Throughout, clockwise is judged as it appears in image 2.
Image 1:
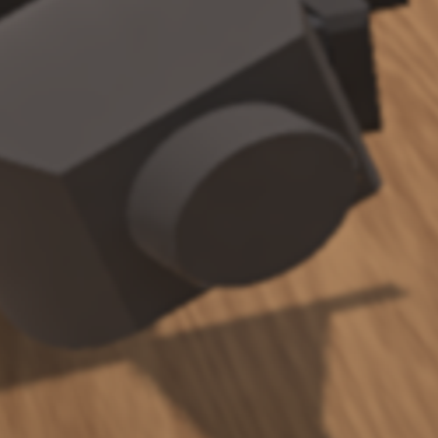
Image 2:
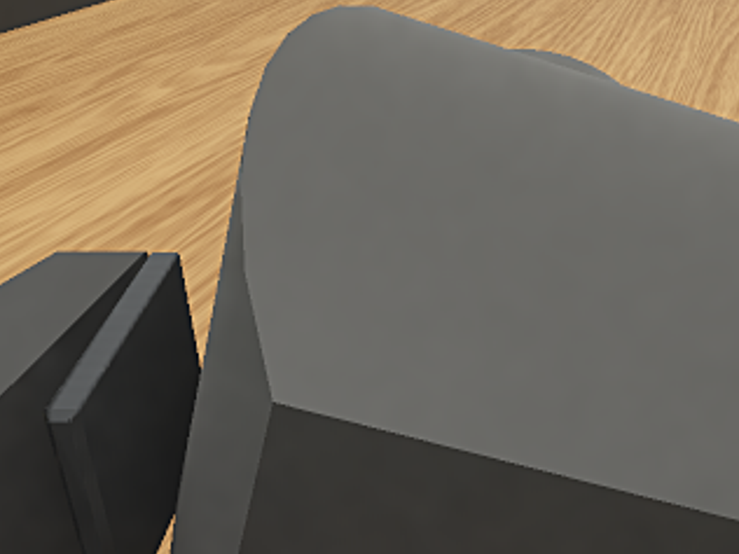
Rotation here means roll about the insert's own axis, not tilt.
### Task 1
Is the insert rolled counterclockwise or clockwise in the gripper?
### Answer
clockwise
